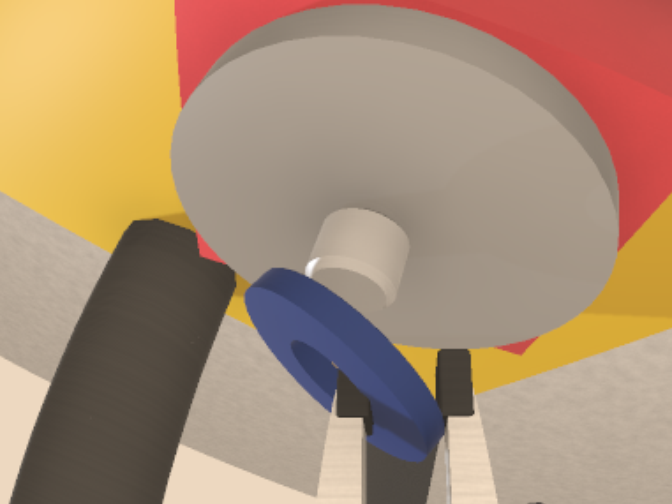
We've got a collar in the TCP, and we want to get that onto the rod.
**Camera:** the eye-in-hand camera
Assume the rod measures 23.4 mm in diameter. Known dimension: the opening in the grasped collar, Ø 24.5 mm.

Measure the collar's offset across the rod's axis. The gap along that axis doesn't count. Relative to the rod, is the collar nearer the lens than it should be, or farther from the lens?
Nearer
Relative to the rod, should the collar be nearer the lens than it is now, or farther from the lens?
Farther
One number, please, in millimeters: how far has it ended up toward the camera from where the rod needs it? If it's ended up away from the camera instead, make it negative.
+1.7 mm
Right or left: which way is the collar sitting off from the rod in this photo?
right
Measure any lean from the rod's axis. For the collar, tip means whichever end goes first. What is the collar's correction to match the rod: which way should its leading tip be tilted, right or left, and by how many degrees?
Left, 26 degrees
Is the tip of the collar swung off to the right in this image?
Yes.
